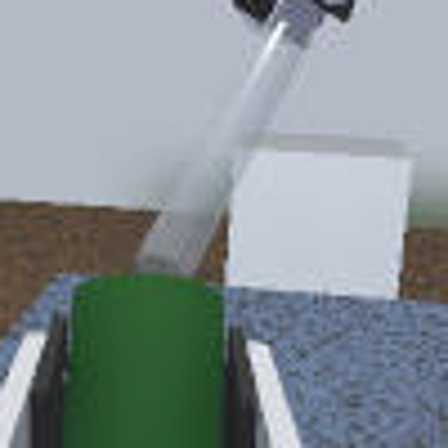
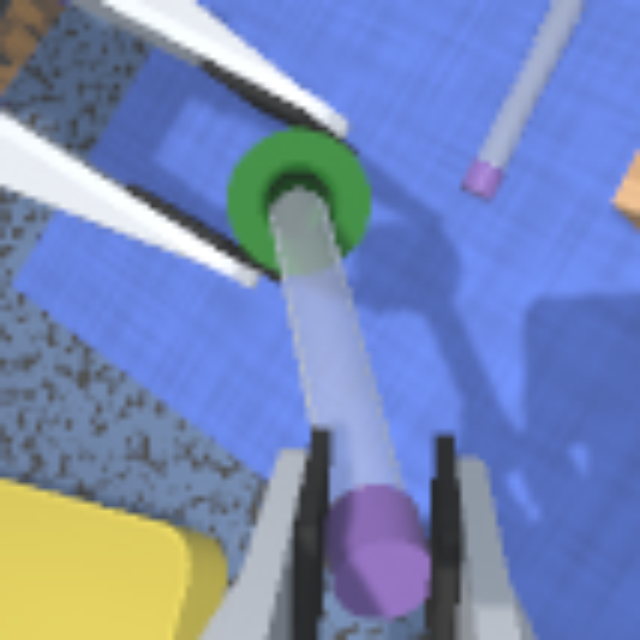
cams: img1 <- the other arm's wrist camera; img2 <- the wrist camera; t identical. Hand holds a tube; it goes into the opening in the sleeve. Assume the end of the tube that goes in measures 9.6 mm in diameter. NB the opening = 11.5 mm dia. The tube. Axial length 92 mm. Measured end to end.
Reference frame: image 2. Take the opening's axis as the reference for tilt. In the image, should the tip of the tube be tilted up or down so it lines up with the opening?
down
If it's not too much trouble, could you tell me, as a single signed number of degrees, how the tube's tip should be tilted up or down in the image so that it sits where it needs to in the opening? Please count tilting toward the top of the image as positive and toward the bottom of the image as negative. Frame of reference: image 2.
-27°
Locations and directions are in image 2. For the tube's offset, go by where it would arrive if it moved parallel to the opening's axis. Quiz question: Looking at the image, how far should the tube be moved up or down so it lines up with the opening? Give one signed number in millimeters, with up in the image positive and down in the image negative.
+1.9 mm
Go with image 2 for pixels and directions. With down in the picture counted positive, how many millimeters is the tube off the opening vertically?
1.9 mm
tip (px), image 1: [159, 273]
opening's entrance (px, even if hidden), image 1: [148, 300]
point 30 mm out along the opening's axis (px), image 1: [155, 139]
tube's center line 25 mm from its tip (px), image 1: [210, 178]
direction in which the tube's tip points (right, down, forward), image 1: [-0.38, 0.69, -0.61]
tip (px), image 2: [298, 212]
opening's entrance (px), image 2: [299, 202]
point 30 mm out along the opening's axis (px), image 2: [301, 197]
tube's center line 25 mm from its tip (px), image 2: [315, 285]
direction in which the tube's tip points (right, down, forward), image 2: [-0.15, -0.53, 0.84]
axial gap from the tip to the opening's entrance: 5.1 mm
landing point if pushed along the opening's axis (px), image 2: [298, 213]
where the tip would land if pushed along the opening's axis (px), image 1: [158, 302]
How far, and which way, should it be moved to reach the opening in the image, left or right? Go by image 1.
1.7 mm left
